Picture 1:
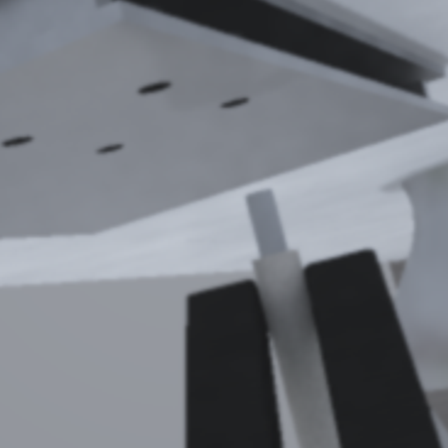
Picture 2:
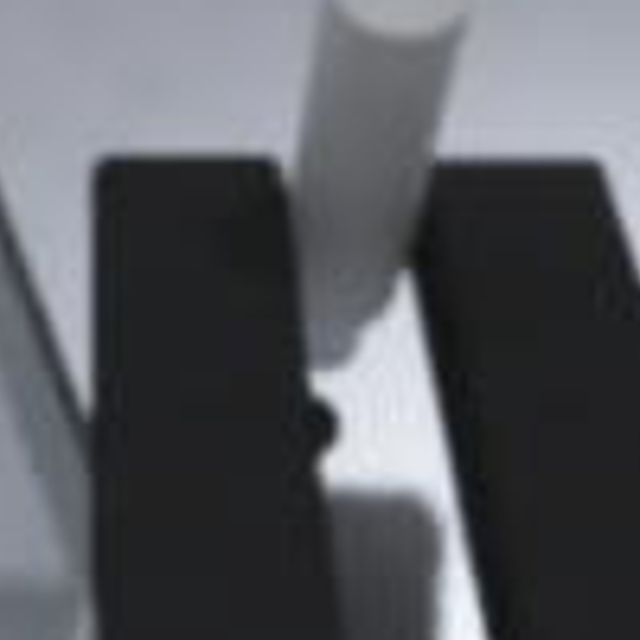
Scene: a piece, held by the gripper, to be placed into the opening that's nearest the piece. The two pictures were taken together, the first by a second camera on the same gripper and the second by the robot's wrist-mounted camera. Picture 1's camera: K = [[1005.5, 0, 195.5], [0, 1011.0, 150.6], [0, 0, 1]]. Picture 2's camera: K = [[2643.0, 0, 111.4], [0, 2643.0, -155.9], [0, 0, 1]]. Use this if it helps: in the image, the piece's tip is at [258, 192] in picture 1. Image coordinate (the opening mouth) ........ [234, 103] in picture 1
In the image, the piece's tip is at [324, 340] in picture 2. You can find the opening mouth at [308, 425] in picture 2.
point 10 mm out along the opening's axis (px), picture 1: [254, 178]
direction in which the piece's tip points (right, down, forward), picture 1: [-0.24, -0.95, 0.18]
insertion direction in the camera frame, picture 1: [-0.24, -0.96, 0.18]
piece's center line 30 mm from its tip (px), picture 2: [383, 58]
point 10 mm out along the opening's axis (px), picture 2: [323, 355]
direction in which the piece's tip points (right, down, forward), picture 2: [-0.01, 0.55, 0.84]
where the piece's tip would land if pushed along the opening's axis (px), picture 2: [306, 424]
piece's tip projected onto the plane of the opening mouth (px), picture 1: [235, 103]
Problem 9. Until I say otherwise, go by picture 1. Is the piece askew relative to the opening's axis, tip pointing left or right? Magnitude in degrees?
0°
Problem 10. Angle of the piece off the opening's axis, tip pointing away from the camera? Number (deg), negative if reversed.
0
